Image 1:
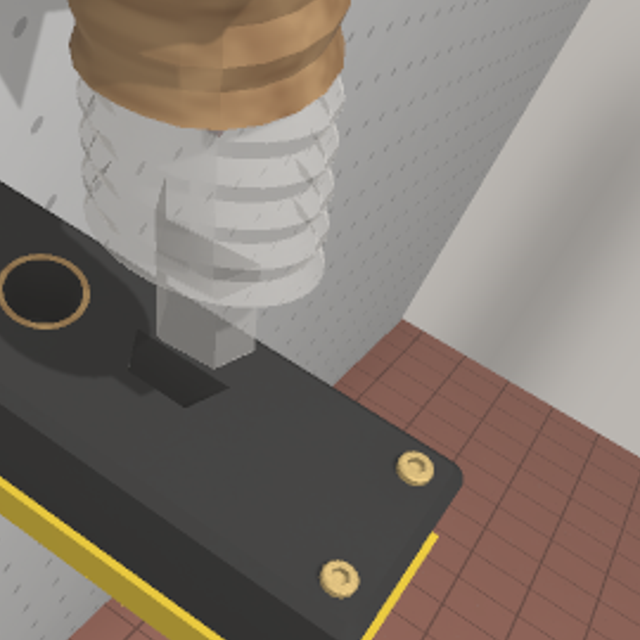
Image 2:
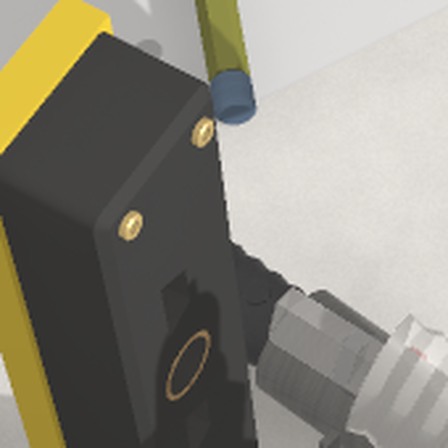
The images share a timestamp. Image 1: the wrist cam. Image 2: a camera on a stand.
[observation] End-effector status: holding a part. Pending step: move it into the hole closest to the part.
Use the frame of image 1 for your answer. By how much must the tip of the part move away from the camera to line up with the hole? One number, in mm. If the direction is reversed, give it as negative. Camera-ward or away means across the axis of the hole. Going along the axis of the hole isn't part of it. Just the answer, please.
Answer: 5.8
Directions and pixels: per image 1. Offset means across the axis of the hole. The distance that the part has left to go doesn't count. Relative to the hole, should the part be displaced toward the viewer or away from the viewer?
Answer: Away from the viewer
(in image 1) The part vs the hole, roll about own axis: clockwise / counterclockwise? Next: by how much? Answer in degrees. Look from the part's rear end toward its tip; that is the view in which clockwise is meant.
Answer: clockwise, 2°
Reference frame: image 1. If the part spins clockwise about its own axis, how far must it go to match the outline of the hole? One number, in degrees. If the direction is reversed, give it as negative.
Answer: -2
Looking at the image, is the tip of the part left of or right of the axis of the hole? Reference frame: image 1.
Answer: right
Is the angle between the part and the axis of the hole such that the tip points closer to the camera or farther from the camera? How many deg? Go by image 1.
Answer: closer, 3°
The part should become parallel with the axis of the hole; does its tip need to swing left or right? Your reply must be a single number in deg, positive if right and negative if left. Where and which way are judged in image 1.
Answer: -10
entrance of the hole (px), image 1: [169, 373]
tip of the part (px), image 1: [197, 341]
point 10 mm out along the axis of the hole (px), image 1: [181, 328]
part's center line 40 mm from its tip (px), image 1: [203, 65]
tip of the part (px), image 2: [280, 309]
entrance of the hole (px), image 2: [176, 299]
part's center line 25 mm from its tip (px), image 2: [418, 396]
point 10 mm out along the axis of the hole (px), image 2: [230, 328]
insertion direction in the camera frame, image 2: [-0.86, -0.47, 0.21]
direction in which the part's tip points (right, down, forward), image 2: [-0.84, -0.53, 0.04]
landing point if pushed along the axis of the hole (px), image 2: [191, 262]
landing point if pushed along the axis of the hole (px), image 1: [175, 415]
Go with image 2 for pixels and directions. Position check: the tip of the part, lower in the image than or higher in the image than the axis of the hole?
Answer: higher
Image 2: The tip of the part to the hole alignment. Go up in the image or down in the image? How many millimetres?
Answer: down, 6.0 mm
